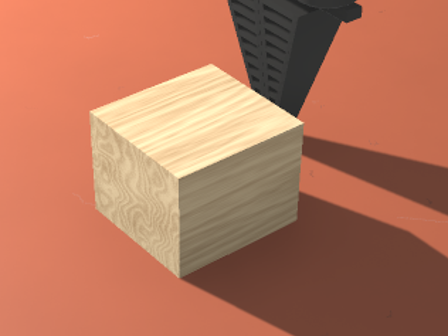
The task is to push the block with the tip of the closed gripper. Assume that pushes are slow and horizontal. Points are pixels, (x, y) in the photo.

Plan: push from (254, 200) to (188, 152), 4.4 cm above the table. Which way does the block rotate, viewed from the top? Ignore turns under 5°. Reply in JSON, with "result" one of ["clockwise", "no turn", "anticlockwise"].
{"result": "clockwise"}
